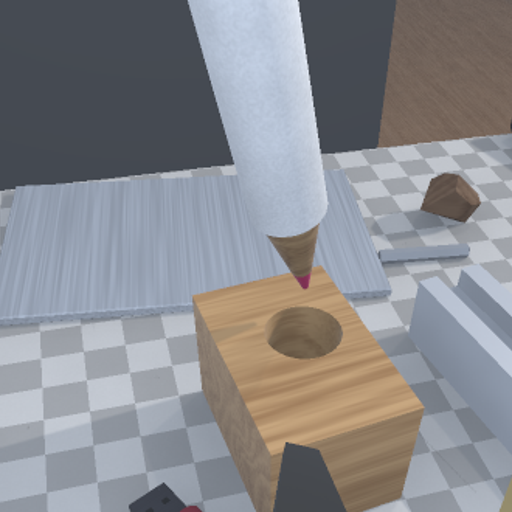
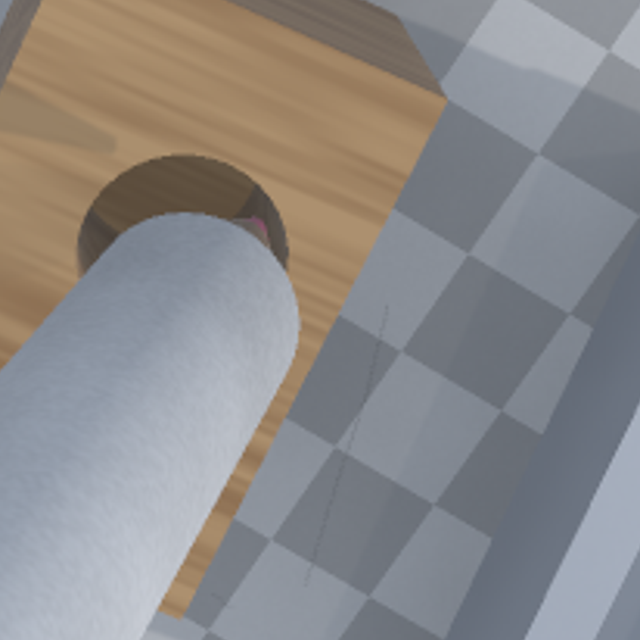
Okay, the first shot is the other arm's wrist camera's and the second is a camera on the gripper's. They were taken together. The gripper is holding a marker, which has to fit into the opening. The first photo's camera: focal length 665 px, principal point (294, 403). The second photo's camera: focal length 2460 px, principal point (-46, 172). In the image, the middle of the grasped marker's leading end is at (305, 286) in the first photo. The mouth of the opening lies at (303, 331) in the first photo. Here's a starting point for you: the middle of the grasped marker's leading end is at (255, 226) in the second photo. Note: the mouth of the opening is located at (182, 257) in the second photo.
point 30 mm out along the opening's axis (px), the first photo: (308, 238)
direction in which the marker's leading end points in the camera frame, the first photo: [0.15, 0.51, 0.85]
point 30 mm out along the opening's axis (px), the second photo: (196, 358)
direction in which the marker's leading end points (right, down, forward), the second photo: [0.31, -0.26, 0.92]
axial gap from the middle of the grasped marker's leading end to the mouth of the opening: 0.86 cm
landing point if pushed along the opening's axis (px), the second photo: (248, 201)
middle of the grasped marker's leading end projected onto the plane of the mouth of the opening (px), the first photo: (303, 310)
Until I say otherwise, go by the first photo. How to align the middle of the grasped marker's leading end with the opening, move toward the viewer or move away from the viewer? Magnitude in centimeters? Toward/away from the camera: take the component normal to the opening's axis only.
0.89 cm toward
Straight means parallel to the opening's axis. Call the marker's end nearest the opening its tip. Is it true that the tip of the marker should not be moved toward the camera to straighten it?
No
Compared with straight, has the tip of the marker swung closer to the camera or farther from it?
farther
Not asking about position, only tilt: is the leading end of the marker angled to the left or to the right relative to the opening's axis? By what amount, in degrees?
10° right
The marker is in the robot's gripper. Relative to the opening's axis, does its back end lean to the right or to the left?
left
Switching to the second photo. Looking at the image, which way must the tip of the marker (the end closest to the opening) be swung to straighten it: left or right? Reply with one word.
left
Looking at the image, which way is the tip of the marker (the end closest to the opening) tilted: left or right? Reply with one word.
right
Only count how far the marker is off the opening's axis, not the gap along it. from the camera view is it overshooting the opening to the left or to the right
to the right
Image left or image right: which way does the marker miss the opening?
Image right
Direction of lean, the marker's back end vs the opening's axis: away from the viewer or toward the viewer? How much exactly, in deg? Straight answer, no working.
3° toward
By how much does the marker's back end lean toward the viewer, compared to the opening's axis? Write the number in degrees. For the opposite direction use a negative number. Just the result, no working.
3
